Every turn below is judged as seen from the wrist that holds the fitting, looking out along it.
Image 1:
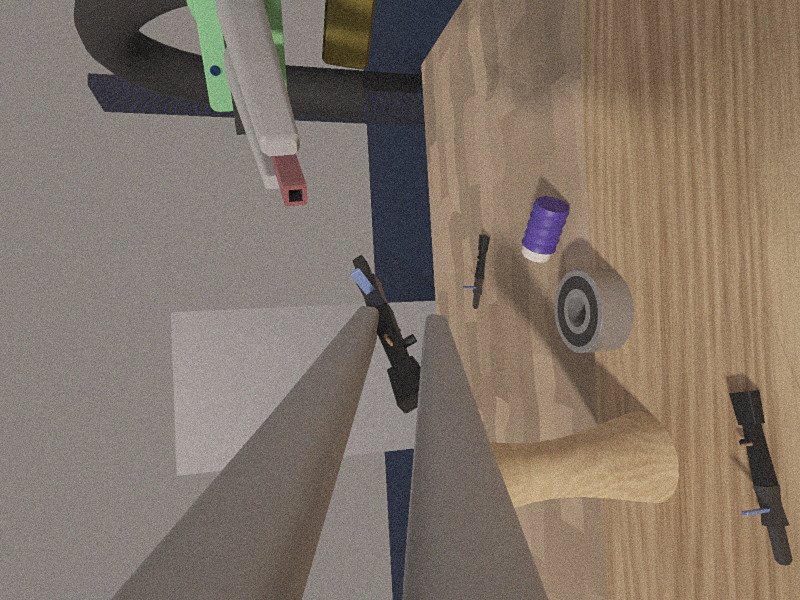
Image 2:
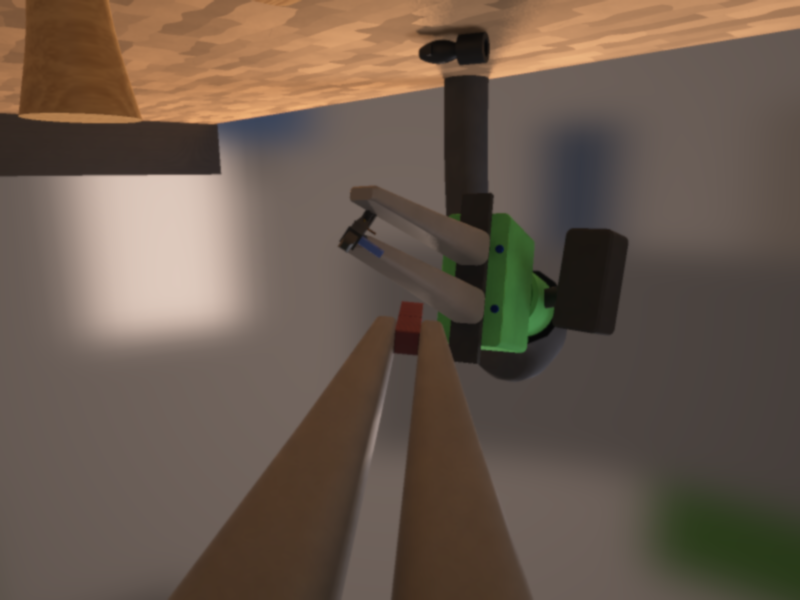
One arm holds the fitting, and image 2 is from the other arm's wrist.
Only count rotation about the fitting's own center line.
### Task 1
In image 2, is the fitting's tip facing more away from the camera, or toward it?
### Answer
toward

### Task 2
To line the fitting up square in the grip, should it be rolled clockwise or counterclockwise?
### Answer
clockwise
